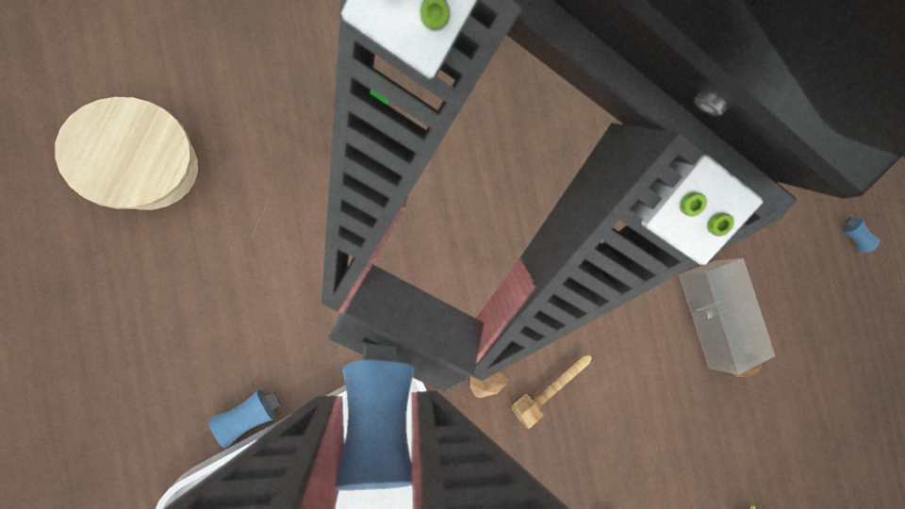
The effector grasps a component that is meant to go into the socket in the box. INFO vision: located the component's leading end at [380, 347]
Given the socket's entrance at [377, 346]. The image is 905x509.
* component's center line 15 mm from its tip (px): [377, 415]
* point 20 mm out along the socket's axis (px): [343, 431]
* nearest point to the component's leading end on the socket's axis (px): [375, 351]
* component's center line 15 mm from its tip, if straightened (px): [355, 410]
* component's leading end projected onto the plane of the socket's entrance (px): [382, 342]

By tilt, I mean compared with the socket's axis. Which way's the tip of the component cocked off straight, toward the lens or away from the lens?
Toward

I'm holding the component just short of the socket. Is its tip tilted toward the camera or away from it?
Toward the camera.

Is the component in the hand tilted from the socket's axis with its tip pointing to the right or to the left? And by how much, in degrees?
18° left

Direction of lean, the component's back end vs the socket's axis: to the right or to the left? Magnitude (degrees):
18° right

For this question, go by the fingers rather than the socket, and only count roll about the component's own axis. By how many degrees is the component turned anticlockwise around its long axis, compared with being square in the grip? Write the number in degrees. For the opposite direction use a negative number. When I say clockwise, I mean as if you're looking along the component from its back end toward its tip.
-23

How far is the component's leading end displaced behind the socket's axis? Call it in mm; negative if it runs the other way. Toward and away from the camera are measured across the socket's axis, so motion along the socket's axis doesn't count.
-2.8

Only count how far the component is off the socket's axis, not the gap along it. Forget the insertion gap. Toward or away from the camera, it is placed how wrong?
Too much toward the camera

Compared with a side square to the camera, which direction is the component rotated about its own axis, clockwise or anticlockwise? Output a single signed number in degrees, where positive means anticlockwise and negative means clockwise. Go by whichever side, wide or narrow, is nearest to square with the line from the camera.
-19
